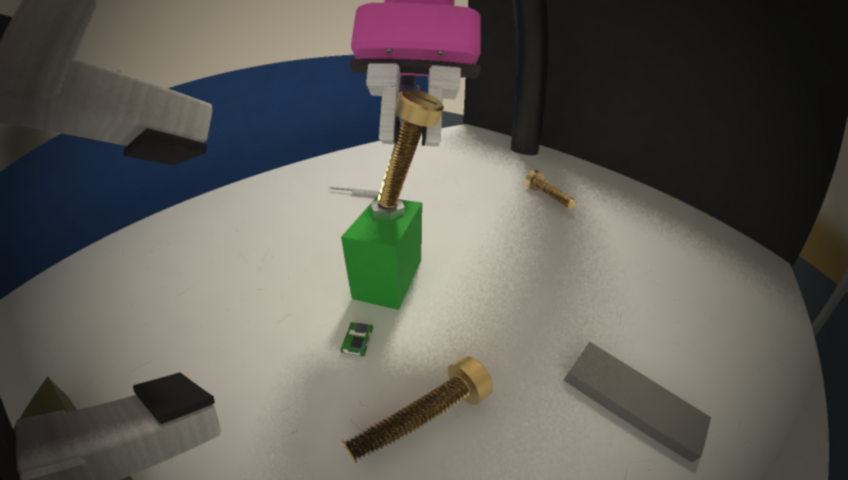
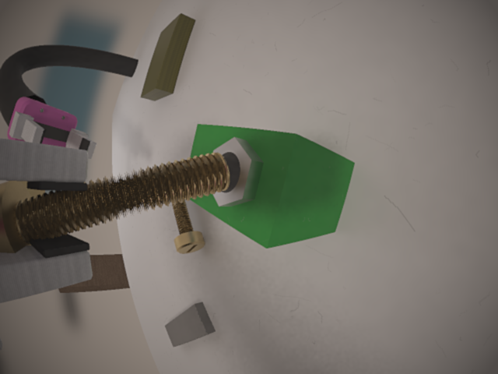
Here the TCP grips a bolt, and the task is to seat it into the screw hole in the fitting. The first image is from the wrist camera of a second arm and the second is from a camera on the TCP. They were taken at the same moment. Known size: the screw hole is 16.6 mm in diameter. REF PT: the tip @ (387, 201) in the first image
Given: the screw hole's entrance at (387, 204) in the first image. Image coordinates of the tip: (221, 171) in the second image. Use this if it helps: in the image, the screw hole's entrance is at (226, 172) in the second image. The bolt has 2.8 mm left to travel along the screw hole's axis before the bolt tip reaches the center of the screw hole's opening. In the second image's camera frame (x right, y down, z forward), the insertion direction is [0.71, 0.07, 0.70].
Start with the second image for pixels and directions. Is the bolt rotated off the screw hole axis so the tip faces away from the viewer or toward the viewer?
toward

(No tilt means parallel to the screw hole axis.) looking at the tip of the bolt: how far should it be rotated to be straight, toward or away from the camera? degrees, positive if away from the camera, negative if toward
+10.5°

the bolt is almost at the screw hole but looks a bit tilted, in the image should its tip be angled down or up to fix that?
its tip should be angled down.

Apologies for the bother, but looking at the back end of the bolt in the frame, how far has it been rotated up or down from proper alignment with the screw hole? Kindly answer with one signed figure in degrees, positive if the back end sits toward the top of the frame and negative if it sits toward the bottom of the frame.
-18.8°

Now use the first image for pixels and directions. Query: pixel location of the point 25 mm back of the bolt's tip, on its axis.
(395, 177)

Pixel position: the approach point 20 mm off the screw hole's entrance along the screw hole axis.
(386, 181)

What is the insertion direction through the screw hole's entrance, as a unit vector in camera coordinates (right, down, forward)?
[-0.01, 0.83, 0.55]

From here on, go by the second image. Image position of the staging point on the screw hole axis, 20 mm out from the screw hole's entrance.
(182, 166)

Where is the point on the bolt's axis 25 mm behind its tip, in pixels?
(159, 186)

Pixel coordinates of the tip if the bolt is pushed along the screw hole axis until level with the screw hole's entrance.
(226, 172)

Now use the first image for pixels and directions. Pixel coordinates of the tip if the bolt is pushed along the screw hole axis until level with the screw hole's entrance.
(387, 204)

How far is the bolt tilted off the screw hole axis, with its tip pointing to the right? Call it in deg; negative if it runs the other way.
-15.5

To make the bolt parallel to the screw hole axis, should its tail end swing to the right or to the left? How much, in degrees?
15.5° left
